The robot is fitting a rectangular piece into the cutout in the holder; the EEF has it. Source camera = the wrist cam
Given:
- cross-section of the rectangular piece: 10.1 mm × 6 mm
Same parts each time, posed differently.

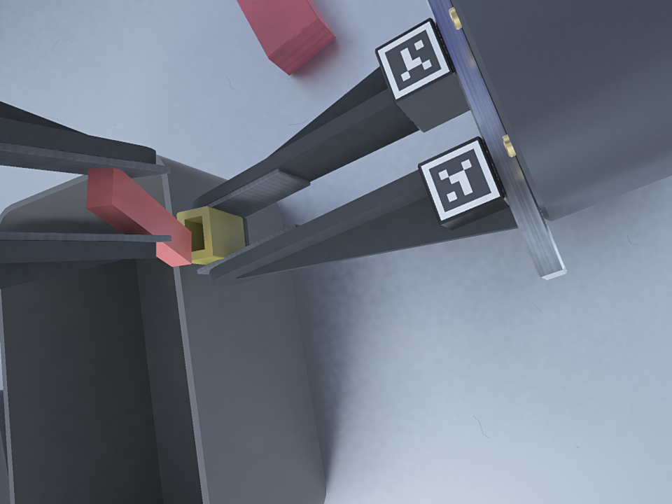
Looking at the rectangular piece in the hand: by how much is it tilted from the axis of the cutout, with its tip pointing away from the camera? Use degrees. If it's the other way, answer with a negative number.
8

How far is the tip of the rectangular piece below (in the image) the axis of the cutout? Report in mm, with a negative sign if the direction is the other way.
5.1

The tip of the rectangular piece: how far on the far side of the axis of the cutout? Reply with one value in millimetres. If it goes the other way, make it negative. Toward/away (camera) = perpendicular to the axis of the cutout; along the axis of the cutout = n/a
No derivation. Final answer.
0.8

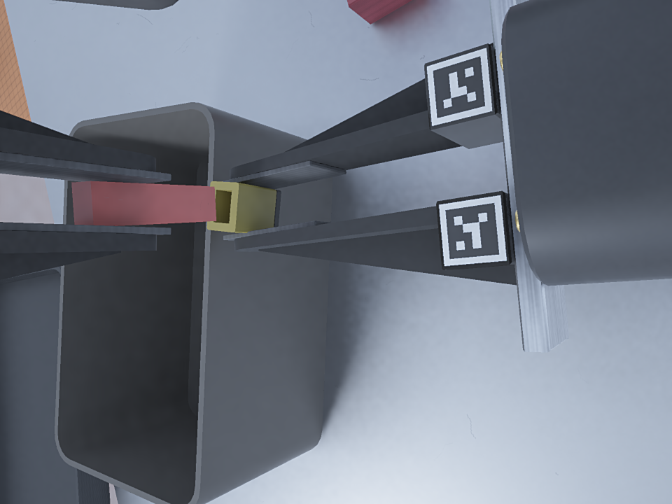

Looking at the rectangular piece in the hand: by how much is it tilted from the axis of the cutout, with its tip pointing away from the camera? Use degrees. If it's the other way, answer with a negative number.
3

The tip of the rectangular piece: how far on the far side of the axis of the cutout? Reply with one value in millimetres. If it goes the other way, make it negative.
-2.5

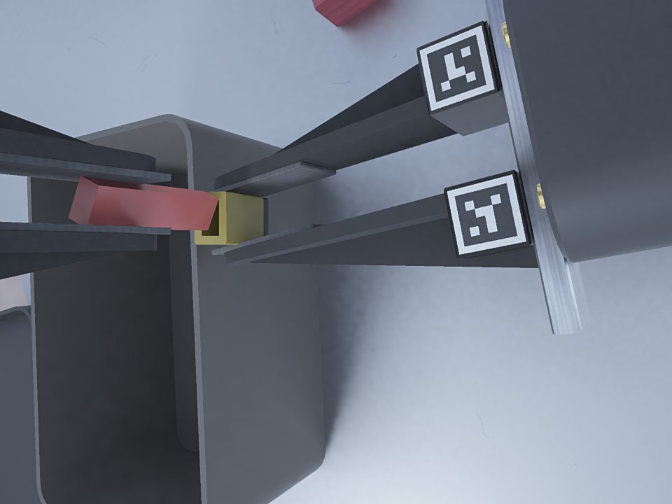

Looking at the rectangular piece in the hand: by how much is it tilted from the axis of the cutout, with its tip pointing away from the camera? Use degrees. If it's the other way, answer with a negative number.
0

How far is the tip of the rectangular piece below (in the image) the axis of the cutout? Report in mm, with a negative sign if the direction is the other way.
-2.1

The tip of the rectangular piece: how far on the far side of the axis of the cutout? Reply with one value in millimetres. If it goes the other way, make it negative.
1.7

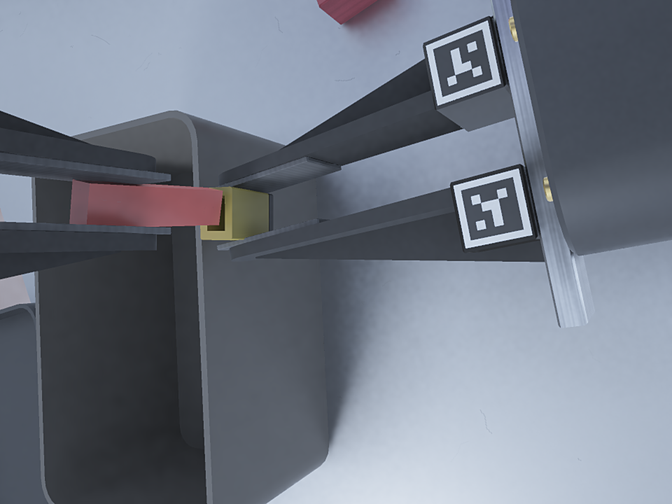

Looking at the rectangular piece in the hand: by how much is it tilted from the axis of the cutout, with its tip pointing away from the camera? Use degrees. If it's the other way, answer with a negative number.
-5

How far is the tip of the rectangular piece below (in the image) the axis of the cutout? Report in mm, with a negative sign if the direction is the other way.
-2.1

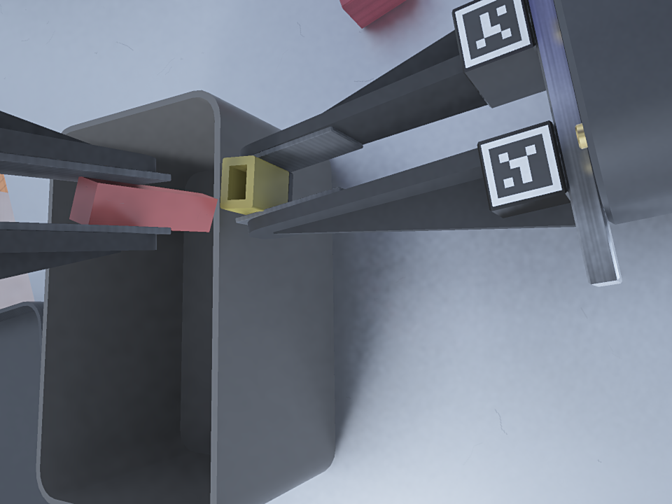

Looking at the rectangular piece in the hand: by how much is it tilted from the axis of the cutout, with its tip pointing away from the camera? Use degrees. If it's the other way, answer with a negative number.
2

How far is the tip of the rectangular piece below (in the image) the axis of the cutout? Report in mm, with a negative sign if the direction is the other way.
11.2

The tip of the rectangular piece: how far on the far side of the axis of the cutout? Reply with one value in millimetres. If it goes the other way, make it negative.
5.8

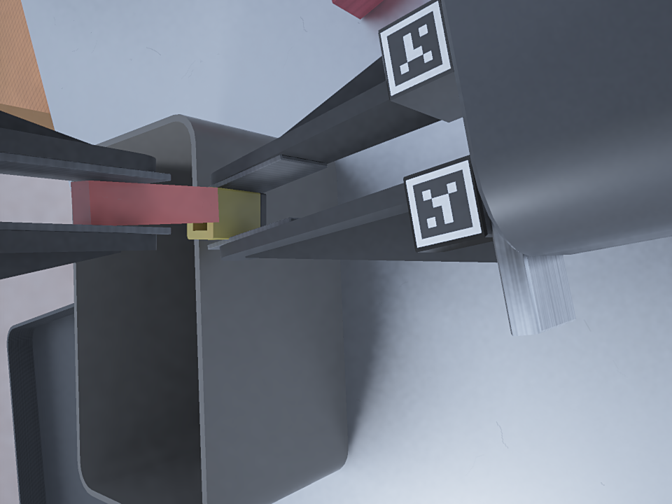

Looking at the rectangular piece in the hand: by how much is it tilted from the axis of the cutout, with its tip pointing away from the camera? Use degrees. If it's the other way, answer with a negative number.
7

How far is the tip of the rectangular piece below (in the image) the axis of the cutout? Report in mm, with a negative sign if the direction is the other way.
-2.6

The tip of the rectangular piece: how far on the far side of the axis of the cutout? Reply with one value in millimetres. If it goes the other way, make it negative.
-5.2

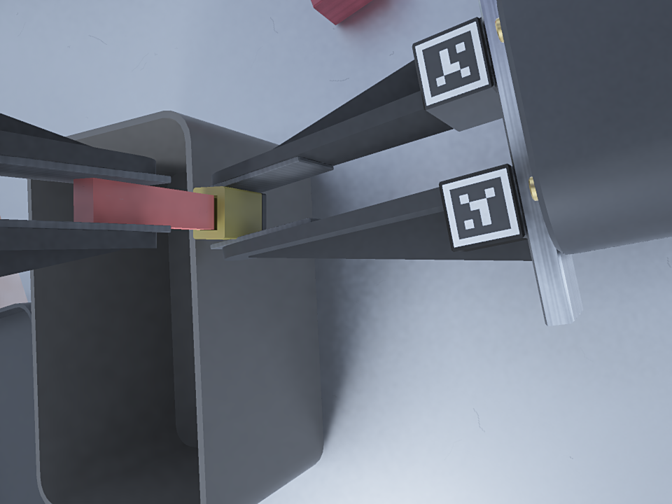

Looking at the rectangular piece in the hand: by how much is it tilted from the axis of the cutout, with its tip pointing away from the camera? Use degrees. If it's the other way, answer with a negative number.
0

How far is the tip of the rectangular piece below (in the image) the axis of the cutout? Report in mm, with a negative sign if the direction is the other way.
0.0

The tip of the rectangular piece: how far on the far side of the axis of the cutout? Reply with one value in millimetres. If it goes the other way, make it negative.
0.0

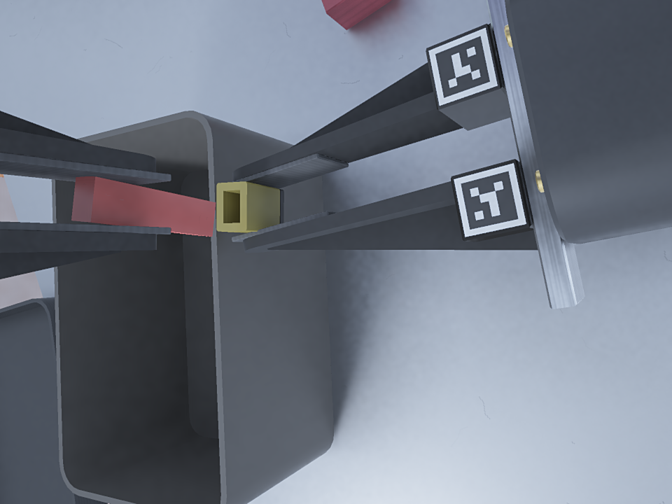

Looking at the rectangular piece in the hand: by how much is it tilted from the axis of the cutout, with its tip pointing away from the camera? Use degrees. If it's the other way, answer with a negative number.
-1

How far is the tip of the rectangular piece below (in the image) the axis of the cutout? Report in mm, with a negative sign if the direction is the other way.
4.6

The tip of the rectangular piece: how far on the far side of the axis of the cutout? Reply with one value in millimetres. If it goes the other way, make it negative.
0.0
